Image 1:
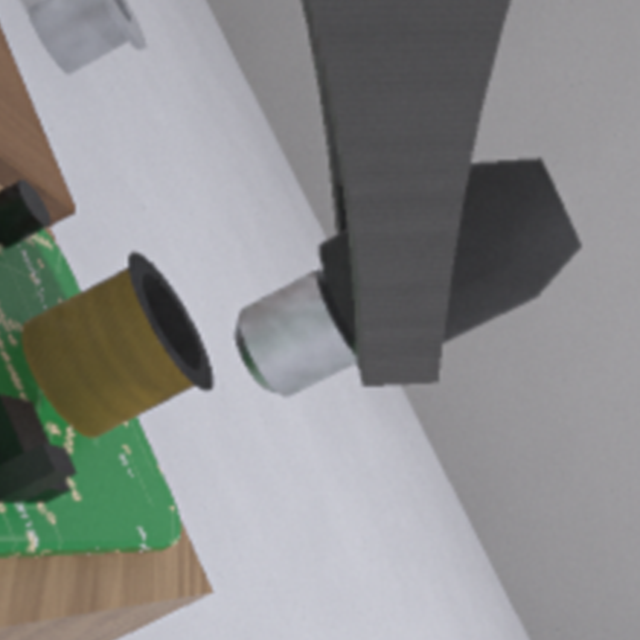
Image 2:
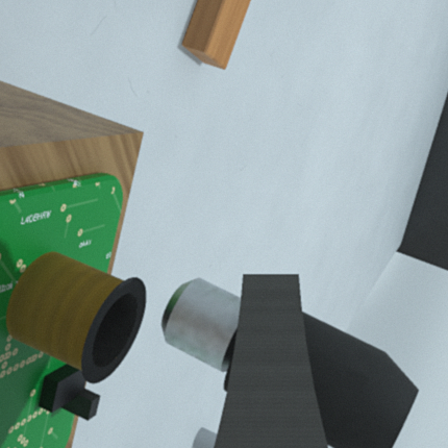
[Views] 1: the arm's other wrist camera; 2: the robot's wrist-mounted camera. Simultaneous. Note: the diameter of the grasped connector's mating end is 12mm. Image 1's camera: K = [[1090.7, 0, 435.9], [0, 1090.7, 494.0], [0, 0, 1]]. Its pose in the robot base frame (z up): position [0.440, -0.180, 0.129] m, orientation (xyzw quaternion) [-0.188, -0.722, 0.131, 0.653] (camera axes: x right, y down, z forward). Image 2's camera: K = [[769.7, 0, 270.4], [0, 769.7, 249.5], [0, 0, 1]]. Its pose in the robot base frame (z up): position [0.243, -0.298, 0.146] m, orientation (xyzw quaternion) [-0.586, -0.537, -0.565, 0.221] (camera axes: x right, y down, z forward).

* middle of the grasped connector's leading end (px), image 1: (253, 359)
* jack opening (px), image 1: (172, 322)
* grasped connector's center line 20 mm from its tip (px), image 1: (399, 285)
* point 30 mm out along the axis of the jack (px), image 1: (398, 204)
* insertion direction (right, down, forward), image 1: [-0.89, 0.43, 0.11]
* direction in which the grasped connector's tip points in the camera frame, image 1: [-0.89, 0.41, 0.20]
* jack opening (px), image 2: (115, 330)
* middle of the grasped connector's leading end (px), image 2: (174, 305)
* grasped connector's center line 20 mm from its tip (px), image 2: (282, 360)
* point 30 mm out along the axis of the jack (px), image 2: (285, 405)
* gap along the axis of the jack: 5.9 mm
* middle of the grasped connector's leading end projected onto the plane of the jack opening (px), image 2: (143, 292)
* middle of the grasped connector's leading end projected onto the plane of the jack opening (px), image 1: (210, 381)

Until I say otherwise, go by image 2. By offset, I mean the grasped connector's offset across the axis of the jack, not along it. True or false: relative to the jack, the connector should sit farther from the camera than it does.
False

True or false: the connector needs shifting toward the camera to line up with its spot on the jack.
True

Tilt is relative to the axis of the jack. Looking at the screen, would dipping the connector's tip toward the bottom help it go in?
Yes

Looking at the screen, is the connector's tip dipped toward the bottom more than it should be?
No

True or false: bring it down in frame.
True

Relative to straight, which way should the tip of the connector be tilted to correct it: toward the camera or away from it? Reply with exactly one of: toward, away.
away

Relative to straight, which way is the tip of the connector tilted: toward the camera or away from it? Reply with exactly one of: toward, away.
toward
